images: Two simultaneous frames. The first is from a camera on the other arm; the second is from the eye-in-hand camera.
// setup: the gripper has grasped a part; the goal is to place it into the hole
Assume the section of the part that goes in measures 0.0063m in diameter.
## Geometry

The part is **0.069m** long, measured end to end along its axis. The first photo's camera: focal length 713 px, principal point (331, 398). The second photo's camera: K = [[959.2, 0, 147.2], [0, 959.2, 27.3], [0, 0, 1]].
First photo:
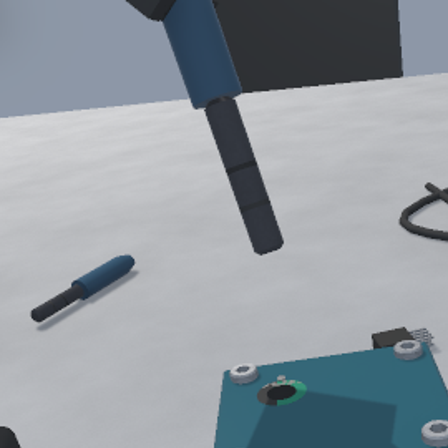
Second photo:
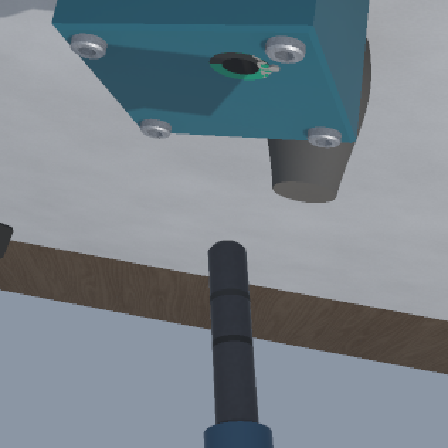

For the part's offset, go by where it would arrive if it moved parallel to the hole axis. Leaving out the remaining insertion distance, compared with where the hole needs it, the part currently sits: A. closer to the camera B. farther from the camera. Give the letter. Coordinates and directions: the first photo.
B
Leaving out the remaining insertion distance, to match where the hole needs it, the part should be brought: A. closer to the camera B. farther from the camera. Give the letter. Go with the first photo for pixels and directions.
A
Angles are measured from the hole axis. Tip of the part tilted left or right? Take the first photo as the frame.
Right
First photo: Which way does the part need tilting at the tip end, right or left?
Left
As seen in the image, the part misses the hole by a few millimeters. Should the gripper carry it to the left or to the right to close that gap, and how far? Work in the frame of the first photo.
To the left, 3.0 mm
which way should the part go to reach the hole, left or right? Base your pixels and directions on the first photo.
left
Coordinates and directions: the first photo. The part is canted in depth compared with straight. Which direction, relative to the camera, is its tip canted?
Toward the camera
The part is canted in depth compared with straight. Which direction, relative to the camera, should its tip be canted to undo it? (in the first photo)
Away from the camera
